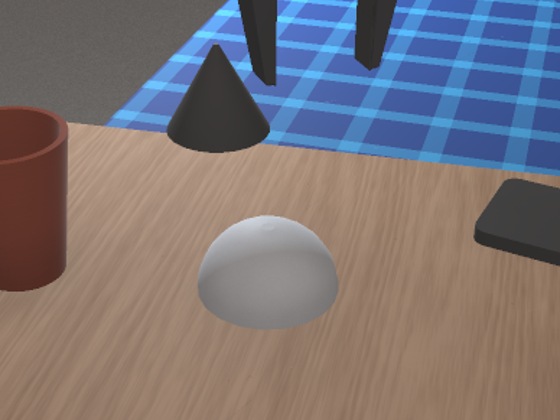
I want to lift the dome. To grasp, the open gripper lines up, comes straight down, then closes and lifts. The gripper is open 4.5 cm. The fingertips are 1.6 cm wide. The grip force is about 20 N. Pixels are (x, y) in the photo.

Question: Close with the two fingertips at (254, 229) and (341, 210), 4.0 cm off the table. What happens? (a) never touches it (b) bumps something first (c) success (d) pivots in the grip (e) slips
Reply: a
